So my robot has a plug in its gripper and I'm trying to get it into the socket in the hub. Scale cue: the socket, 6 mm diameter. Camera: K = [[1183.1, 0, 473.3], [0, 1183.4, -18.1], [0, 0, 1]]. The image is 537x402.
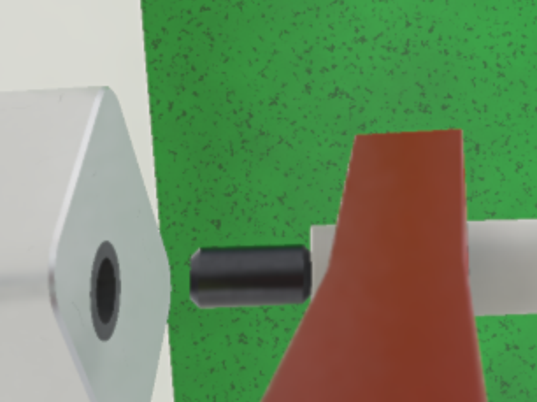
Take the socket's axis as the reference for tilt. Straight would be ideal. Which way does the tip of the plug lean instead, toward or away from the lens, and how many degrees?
Toward the lens, 10°
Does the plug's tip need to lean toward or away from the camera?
It needs to lean away from the camera.
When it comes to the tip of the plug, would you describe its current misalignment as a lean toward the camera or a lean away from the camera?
Toward
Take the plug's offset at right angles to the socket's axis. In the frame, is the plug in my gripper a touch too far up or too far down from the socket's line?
up
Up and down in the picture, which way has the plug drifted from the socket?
Up
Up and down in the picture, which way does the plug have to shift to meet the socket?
Down
